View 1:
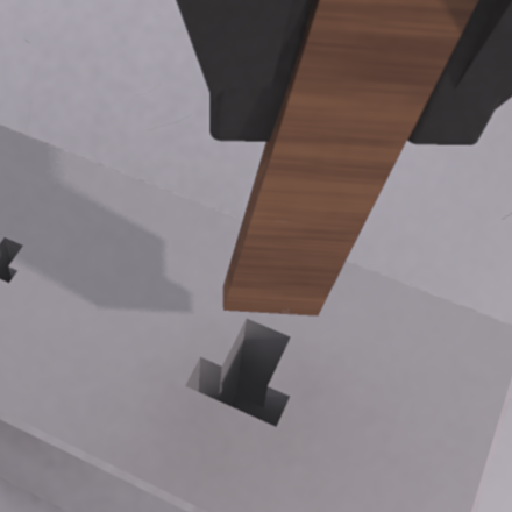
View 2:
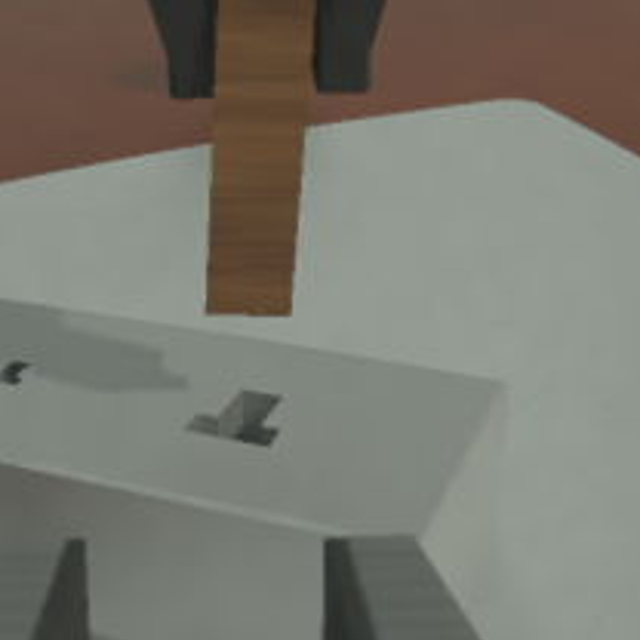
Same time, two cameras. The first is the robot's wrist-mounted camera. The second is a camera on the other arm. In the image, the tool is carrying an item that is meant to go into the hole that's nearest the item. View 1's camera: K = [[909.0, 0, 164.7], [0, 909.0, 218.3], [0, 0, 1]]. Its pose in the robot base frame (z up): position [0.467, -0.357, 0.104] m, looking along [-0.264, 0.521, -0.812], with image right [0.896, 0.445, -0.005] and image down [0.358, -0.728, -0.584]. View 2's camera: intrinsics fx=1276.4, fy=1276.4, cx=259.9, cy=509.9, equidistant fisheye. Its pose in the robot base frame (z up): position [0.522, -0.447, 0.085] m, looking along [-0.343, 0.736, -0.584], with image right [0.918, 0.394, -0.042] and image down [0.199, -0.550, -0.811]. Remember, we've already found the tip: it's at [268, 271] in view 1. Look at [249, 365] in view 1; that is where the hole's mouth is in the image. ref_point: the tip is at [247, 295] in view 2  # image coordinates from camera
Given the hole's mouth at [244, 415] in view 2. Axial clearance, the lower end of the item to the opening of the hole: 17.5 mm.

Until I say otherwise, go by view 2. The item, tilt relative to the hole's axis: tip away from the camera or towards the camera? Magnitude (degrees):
away, 2.7°

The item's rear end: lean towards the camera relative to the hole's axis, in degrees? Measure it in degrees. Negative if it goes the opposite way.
2.7

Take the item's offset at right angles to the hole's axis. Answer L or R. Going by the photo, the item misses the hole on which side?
R

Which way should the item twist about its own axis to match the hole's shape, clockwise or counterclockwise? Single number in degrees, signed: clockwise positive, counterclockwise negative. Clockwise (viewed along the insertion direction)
25.4

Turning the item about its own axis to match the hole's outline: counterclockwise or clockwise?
clockwise

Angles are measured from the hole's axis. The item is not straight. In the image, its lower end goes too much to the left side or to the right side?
left

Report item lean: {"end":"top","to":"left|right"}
{"end":"top","to":"right"}

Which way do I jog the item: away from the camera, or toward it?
toward

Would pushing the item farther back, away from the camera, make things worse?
Yes
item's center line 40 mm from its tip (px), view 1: [346, 62]
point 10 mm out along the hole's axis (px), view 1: [255, 332]
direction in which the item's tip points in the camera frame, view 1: [-0.09, 0.54, 0.84]
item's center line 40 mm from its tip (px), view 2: [262, 33]
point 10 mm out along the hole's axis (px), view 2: [240, 356]
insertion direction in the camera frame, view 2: [0.04, 0.81, 0.58]
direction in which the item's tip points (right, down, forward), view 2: [-0.06, 0.78, 0.62]
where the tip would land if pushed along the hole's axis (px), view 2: [252, 398]
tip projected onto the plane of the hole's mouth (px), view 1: [258, 335]
